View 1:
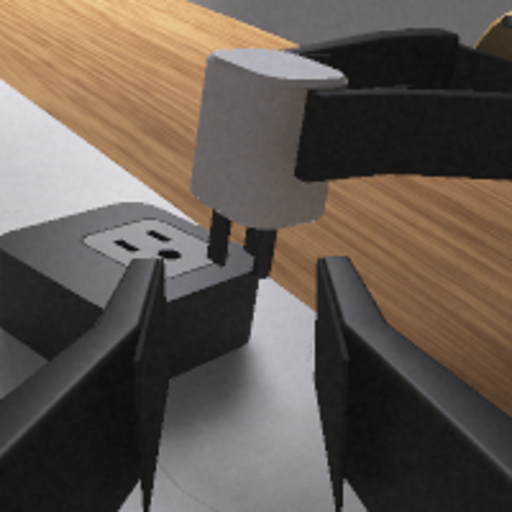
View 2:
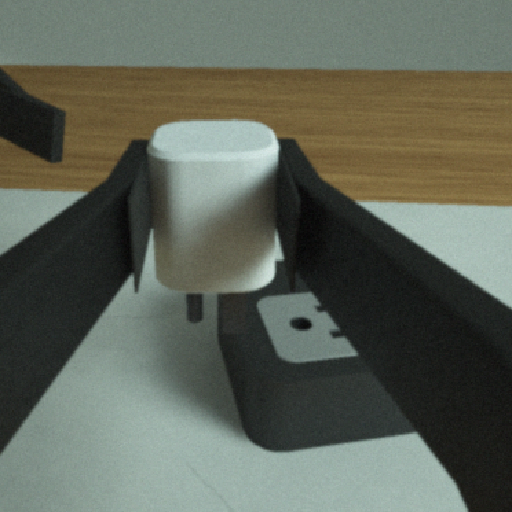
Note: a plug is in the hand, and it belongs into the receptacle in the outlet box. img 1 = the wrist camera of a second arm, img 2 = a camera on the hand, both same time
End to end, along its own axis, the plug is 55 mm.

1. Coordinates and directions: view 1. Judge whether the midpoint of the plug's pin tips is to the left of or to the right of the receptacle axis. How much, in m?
Right, 0.0255 m
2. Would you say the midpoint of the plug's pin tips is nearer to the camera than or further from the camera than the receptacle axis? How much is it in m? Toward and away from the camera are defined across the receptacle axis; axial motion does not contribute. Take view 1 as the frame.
Nearer, 0.0197 m
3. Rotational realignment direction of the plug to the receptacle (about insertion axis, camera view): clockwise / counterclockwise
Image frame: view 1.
counterclockwise
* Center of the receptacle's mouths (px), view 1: [154, 247]
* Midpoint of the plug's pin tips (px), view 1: [246, 266]
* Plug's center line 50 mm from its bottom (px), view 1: [275, 82]
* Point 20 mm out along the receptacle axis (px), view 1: [161, 181]
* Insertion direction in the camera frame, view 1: [-0.13, 0.87, 0.47]
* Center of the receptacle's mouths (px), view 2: [319, 321]
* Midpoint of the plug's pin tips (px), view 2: [215, 318]
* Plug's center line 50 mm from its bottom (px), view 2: [212, 154]
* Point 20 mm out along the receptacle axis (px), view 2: [324, 264]
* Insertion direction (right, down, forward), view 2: [0.01, 0.92, 0.38]
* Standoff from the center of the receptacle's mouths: 0.0064 m
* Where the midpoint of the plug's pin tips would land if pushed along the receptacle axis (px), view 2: [215, 337]
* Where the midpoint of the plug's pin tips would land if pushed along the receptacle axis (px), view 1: [243, 288]
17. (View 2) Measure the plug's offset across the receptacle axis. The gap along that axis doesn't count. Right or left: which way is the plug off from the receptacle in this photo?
It's off to the left.
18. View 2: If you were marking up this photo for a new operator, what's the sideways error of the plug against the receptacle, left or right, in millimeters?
Left, 30.3 mm
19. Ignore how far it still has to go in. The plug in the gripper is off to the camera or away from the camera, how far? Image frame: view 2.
To the camera, 10.7 mm.
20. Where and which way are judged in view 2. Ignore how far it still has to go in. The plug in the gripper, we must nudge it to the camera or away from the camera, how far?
Away from the camera, 10.7 mm.
